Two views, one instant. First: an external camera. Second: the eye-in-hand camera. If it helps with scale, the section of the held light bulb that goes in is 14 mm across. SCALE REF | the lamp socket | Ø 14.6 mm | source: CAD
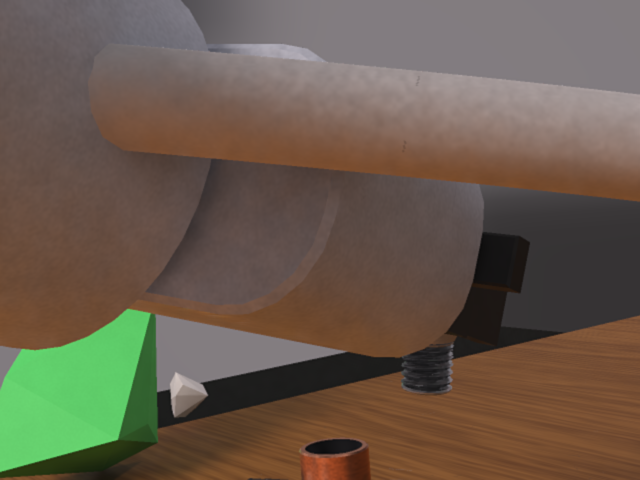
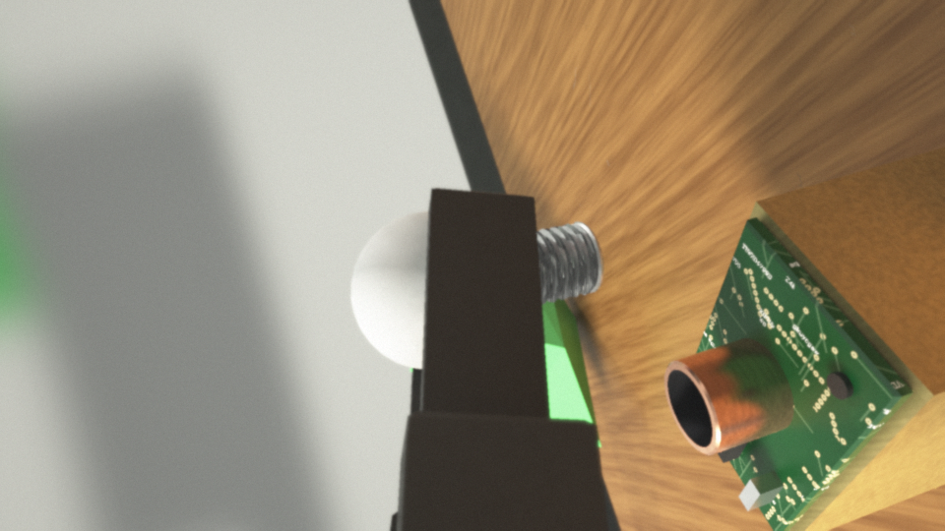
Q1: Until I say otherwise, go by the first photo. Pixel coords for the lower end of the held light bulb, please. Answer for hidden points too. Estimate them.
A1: [426, 388]
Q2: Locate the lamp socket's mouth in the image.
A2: [333, 446]
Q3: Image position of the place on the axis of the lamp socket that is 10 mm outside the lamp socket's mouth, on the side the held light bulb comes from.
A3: [330, 407]
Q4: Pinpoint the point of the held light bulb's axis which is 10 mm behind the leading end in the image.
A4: [427, 352]
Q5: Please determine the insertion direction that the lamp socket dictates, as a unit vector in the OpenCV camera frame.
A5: [0.08, 0.99, 0.06]
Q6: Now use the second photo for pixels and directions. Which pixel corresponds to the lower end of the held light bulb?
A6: [586, 257]
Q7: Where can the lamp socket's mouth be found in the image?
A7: [688, 408]
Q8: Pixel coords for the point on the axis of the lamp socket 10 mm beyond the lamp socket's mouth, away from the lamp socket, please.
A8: [639, 425]
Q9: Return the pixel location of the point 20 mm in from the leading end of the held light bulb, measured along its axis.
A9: [487, 278]
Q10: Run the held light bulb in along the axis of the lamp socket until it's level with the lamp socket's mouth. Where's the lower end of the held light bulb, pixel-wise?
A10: [629, 244]
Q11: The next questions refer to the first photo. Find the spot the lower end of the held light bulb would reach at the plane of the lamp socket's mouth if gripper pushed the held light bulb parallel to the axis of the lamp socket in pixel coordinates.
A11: [428, 420]
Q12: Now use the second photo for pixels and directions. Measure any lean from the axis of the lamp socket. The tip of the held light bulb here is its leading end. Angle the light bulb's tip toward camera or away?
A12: toward
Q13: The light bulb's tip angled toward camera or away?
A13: away
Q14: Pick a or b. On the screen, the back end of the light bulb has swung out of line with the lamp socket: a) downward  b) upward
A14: b
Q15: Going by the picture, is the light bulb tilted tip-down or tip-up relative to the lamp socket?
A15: tip-down
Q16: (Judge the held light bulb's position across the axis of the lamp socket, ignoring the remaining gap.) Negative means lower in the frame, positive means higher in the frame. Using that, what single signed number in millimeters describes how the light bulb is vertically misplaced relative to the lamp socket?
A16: +32 mm
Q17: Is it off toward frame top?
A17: Yes
